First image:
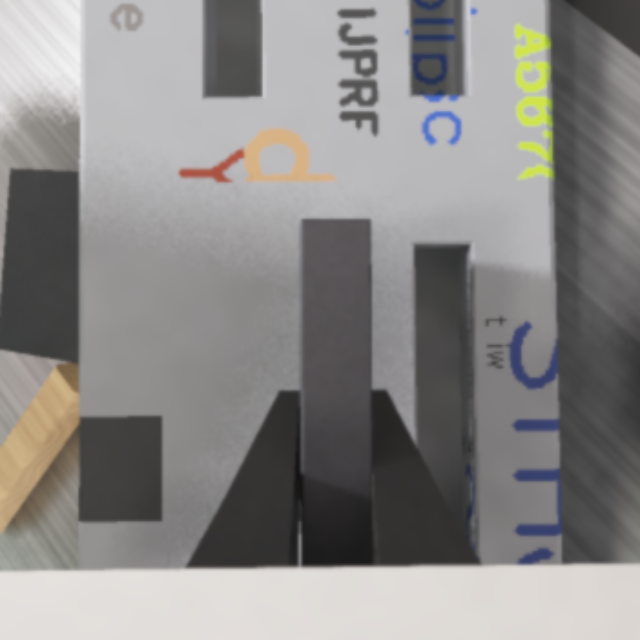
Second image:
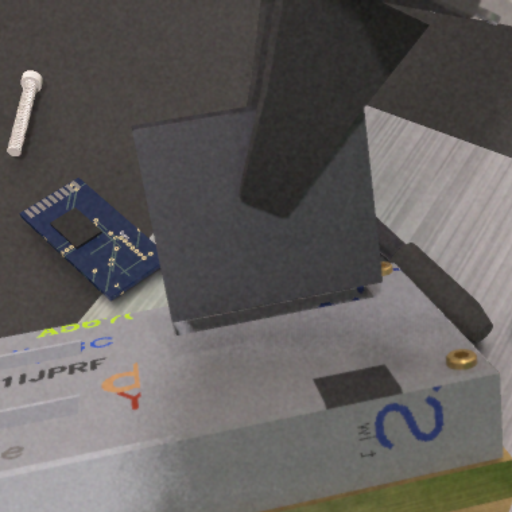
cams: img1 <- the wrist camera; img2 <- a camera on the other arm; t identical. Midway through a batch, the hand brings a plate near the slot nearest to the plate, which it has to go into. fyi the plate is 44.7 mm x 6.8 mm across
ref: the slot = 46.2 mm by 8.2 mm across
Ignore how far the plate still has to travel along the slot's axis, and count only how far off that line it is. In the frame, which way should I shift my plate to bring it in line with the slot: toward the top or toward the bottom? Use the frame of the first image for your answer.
bottom
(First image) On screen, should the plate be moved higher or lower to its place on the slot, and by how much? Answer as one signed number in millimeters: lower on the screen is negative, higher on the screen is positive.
-1.0 mm
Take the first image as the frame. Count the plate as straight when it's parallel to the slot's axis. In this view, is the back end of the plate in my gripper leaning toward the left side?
No
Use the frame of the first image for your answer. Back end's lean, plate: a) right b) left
a
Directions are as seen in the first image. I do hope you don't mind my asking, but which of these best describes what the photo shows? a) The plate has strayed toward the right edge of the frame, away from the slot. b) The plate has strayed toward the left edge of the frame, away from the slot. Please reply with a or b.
b
